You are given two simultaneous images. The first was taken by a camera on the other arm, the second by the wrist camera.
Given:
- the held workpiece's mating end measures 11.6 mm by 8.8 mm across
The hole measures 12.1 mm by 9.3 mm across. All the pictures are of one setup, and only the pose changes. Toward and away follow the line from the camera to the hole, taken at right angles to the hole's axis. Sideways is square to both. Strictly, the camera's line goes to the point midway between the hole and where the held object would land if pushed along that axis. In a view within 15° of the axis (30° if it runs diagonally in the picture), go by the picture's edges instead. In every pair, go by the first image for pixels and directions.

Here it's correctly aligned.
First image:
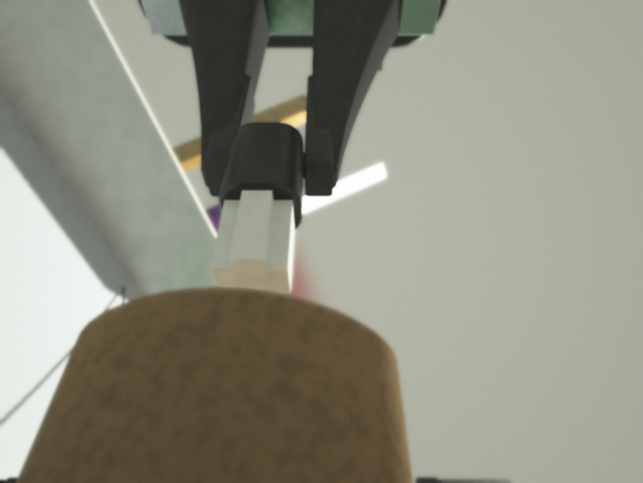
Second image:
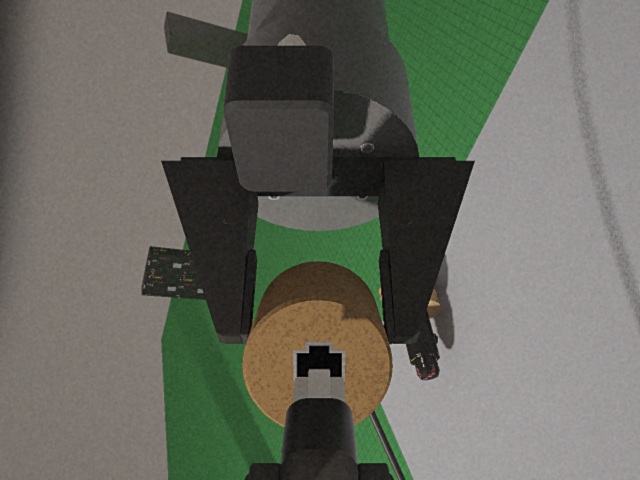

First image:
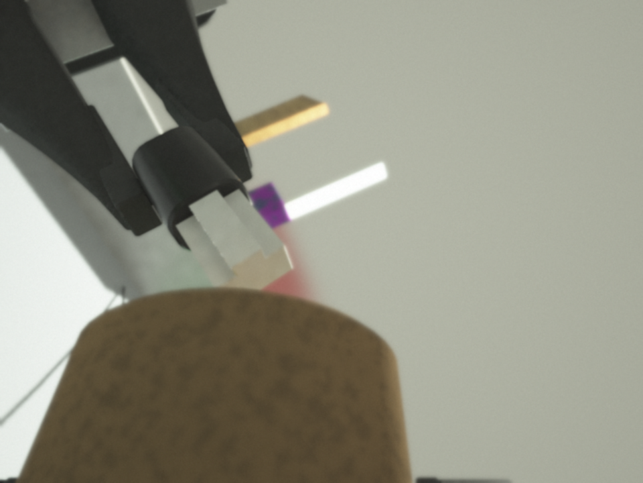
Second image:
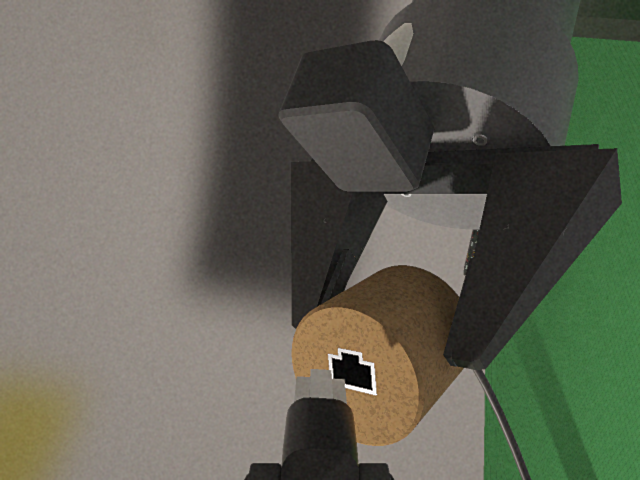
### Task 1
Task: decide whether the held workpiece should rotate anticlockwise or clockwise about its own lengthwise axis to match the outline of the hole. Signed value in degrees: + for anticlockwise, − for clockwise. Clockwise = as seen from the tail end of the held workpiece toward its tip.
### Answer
9

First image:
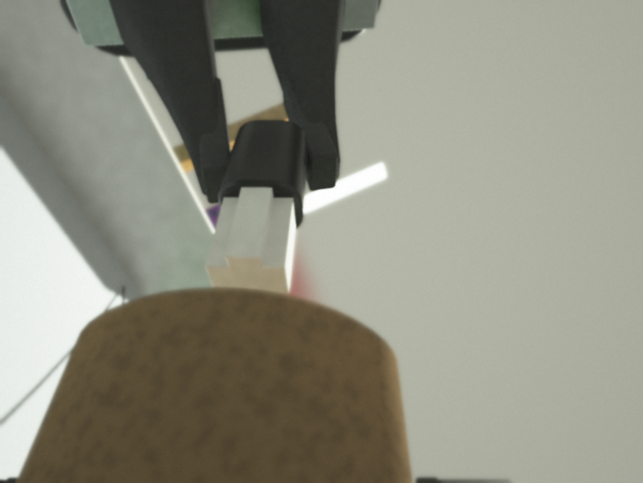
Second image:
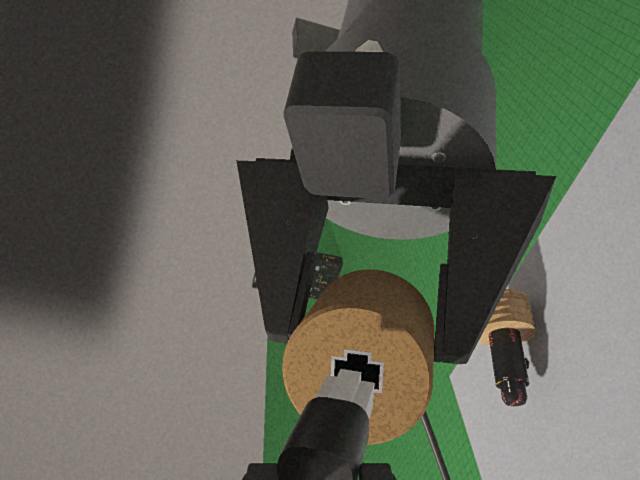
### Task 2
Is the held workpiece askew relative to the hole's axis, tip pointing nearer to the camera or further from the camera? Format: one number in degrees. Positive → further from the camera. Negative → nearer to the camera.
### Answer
-1
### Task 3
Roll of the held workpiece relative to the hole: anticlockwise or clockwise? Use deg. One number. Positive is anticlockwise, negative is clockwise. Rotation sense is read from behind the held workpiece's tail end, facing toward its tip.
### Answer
-1

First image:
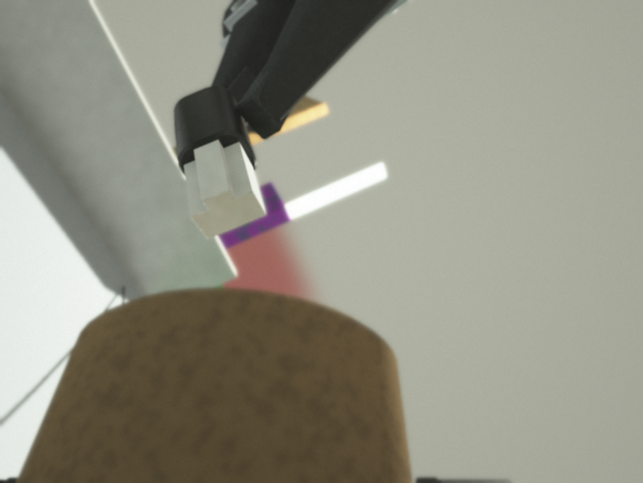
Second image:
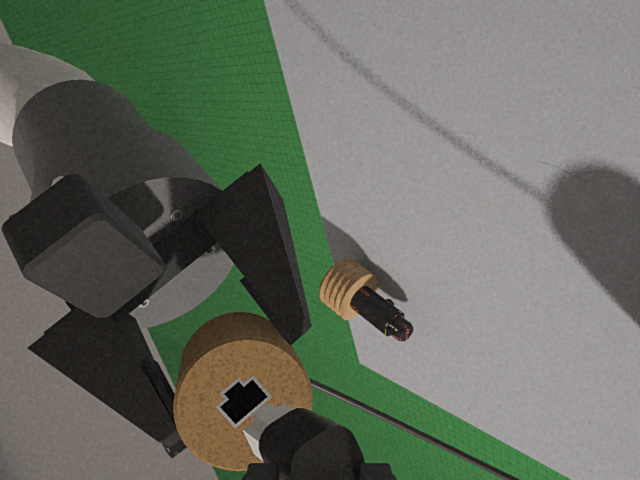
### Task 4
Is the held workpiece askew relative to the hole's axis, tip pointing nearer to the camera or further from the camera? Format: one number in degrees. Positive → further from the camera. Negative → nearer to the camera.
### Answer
-5
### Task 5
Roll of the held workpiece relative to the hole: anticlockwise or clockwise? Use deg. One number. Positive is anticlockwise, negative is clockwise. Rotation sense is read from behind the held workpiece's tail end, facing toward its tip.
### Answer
-15

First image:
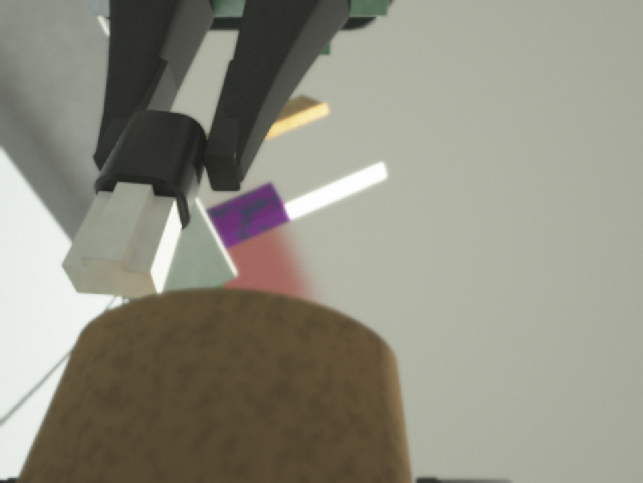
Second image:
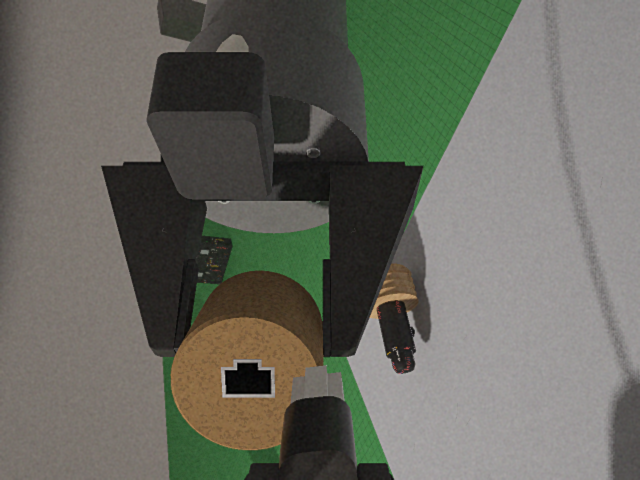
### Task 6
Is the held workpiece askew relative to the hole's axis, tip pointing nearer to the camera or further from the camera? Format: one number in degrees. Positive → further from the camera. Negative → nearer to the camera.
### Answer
0
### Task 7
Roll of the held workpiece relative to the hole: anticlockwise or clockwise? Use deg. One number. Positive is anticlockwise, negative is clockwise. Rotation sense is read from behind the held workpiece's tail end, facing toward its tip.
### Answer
7

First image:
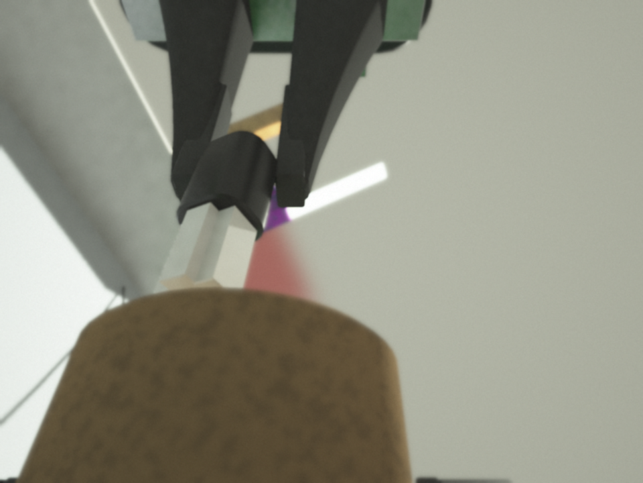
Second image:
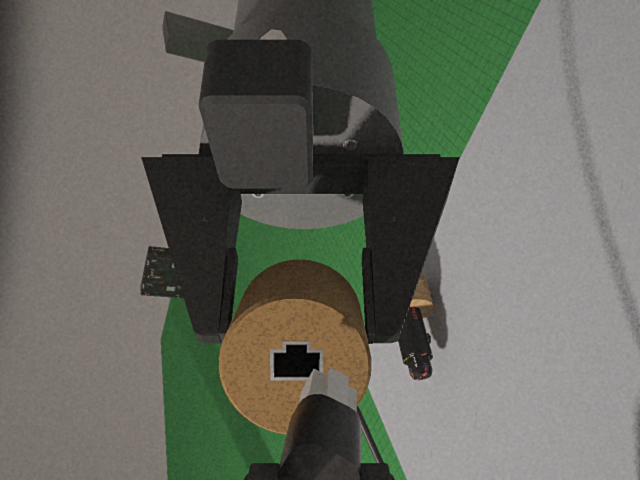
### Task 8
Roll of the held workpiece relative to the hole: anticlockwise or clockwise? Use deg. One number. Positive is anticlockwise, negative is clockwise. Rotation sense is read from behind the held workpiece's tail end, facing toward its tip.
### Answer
-27
